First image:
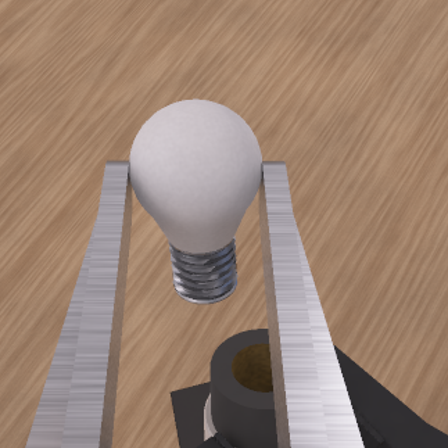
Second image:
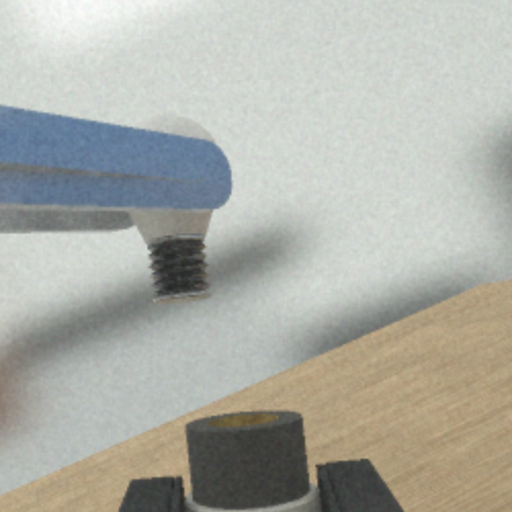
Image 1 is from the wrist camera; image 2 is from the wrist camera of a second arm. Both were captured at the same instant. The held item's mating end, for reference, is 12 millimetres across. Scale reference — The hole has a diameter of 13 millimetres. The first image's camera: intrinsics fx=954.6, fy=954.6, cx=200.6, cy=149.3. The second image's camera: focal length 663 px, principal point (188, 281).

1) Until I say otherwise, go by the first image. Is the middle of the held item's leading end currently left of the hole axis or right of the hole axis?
left

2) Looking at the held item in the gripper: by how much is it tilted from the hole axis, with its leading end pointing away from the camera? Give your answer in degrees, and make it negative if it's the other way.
-1.3

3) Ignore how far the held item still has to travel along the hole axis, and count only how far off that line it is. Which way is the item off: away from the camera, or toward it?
toward

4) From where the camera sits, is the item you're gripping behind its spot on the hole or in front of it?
In front

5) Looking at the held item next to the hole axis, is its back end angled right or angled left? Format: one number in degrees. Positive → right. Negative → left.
-2.6
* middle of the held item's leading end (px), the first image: (205, 284)
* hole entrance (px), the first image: (264, 367)
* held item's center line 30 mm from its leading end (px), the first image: (193, 144)
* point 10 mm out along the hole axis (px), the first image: (264, 330)
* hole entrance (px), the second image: (243, 420)
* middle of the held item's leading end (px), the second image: (182, 300)
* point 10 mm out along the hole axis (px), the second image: (237, 365)
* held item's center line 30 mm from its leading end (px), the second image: (165, 151)
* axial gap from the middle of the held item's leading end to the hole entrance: 23.2 mm
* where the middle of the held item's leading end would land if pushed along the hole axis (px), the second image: (194, 419)
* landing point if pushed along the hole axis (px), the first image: (208, 374)
